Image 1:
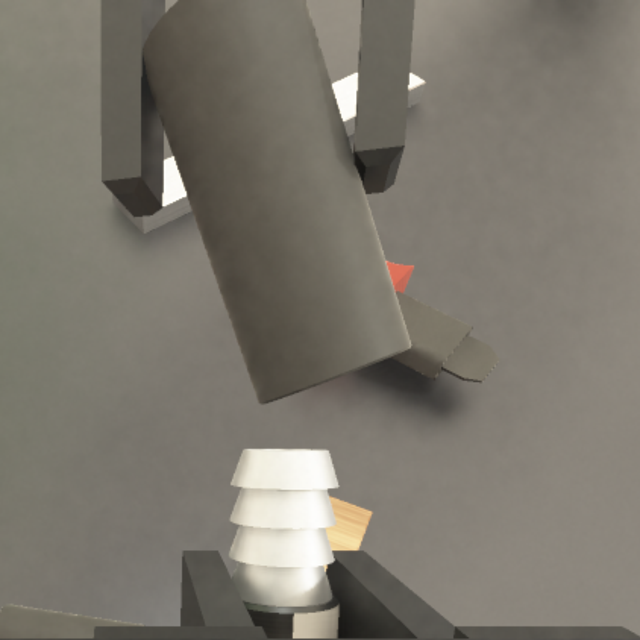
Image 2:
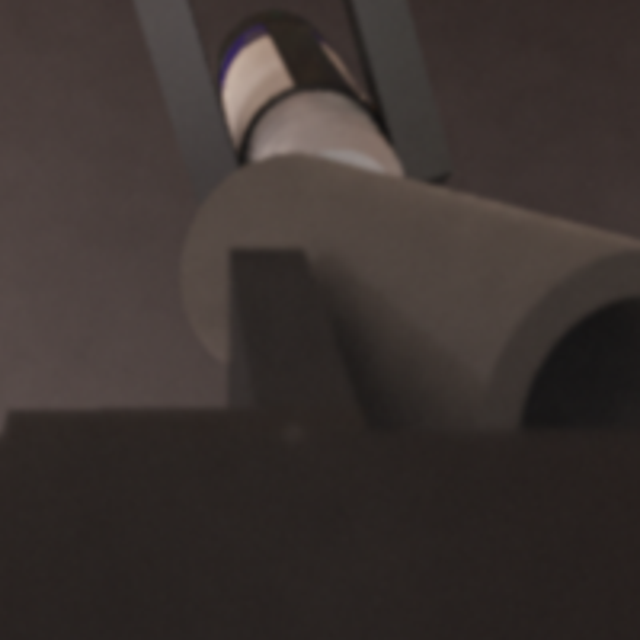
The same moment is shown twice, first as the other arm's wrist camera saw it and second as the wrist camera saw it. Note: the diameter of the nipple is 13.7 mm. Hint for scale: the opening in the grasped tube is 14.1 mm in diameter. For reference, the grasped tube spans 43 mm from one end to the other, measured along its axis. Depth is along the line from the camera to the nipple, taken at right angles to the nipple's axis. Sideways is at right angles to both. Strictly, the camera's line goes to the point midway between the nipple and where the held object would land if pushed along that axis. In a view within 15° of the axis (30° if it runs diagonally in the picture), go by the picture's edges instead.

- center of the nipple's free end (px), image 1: (285, 449)
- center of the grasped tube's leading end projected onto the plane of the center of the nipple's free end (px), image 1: (328, 449)
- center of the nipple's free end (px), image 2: (337, 207)
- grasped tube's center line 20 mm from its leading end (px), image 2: (408, 321)
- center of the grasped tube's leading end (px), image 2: (285, 266)
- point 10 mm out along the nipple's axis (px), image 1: (288, 370)
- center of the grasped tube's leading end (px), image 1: (332, 377)

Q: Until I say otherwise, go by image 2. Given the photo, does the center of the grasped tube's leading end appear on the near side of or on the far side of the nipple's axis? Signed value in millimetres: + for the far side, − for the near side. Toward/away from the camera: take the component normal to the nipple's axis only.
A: 0.4

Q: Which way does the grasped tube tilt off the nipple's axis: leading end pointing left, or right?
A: left
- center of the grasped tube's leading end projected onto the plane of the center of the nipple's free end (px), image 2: (277, 234)
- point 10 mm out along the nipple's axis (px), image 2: (352, 240)
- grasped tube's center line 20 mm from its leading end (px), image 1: (281, 221)
